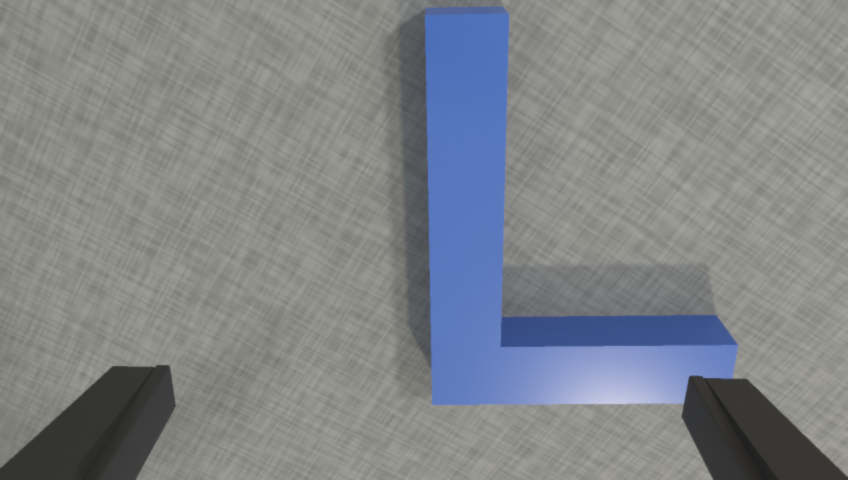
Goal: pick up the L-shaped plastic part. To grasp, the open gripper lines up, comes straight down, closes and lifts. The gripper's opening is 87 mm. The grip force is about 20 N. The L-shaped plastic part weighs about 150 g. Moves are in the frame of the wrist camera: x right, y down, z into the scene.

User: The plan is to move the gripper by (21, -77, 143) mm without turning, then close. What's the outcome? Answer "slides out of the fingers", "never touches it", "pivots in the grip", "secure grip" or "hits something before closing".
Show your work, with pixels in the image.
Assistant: Open fingertips: (365, 100) and (600, 104)
Their height above the table: 4 mm
Way in: clear.
The fingers overlap it by 20 mm from their tips.
Width at the pads: 27 mm
Once gripped, the pads press on it head-on.
Weight: about 150 g
Center of mass: (522, 274), 71 mm horizontally from the middle of where it's gripped
The pads can hold that.
Answer: secure grip
